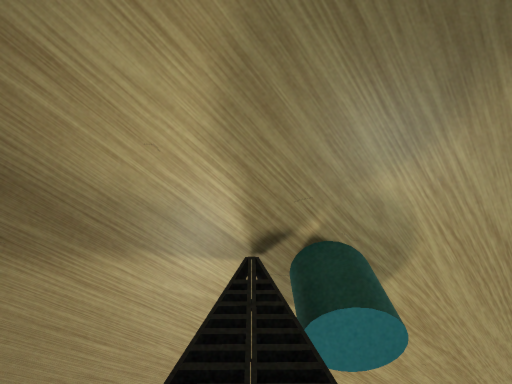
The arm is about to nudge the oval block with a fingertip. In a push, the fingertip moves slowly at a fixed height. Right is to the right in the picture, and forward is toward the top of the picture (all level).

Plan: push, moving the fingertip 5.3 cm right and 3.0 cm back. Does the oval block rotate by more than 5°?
No.

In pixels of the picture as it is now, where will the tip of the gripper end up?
[333, 294]
